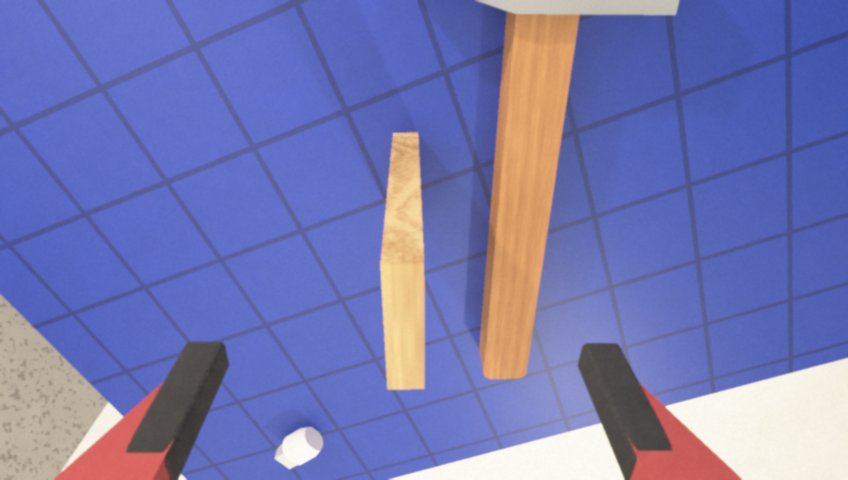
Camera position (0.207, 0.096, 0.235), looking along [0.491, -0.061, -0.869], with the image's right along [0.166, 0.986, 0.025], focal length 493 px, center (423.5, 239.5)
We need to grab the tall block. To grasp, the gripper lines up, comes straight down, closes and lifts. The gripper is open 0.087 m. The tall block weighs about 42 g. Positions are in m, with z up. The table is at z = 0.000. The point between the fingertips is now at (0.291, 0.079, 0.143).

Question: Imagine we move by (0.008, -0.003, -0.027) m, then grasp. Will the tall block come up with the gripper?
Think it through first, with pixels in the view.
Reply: Open fingertips: (257, 312) and (544, 314)
Their height above the table: 0.116 m
Way in: clear.
The fingers overlap it by 0.003 m from their tips.
Width at the pads: 0.011 m
Once gripped, the pads press on it head-on.
Weight: about 42 g
Center of mass: (405, 235), 0.004 m horizontally from the middle of where it's gripped
The pads can hold that.
Answer: Yes.
